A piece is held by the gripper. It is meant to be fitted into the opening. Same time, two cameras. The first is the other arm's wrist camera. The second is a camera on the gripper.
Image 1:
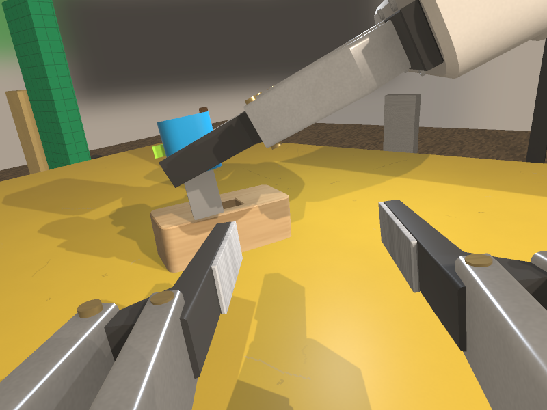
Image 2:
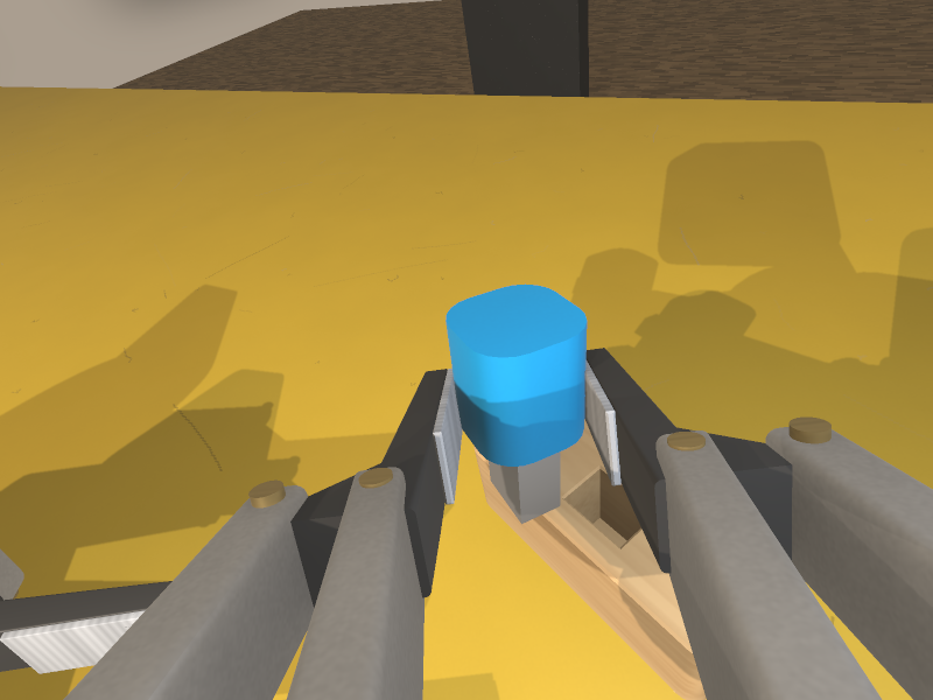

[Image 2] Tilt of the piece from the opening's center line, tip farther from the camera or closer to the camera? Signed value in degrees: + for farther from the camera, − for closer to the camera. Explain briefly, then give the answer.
Tip at (524, 494)
50 mm back along its center line: (514, 318)
If it were straight, that would be at (501, 341)
The difference has a component of 24.8 px farther from the camera
At about 3.4 px/mm, that's 24.8 / 3.4 = 7.3 mm
Its upper end leans asin(7.3 / 50) = 8° that way, so its tip points closer to the camera
So: -8
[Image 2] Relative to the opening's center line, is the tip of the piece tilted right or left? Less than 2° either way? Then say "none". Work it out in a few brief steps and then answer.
Tip at (524, 494)
50 mm back along its center line: (514, 318)
If it were straight, that would be at (501, 341)
The difference has a component of 12.1 px right
At about 5.26 px/mm, that's 12.1 / 5.26 = 2.3 mm
Its upper end leans asin(2.3 / 50) = 3° that way, so its tip points left
So: Left
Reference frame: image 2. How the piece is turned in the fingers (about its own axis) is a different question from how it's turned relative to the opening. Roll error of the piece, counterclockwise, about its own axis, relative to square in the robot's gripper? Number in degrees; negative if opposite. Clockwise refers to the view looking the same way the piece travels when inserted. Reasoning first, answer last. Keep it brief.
Across its tip, its midline runs from (506, 503) to (542, 486)
Square in the fingers, that would run from (503, 496) to (545, 493)
So it's rolled about 25° counterclockwise
So: 25
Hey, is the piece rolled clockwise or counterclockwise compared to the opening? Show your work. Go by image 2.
Across its tip, its midline runs from (506, 503) to (542, 486)
Matched to the opening, that would run from (508, 505) to (539, 484)
So it's rolled about 11° clockwise
So: Clockwise
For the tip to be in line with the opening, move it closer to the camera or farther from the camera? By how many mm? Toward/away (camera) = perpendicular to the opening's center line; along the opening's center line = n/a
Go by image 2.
1.7 mm closer
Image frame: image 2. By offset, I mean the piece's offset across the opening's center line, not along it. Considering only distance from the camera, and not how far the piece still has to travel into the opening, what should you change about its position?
Move it closer to the camera
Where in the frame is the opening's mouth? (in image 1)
(225, 204)
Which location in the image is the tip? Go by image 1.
(208, 213)
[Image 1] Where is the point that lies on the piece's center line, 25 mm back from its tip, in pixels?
(195, 167)
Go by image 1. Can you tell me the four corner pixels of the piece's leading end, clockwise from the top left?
(193, 215), (220, 208), (223, 212), (195, 220)
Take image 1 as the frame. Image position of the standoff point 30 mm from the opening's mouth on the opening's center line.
(218, 152)
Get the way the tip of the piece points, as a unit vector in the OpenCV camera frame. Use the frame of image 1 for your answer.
[0.20, 0.94, 0.27]
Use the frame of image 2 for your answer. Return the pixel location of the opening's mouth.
(609, 504)
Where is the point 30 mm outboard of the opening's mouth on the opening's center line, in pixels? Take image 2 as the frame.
(611, 422)
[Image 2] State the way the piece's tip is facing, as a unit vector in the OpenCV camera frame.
[0.10, 0.83, 0.55]
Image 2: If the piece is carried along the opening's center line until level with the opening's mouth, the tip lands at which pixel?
(525, 500)
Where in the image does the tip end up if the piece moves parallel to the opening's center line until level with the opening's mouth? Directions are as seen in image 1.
(208, 217)
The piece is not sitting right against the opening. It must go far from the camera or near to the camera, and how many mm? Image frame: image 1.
Far from the camera, by 17.6 mm.
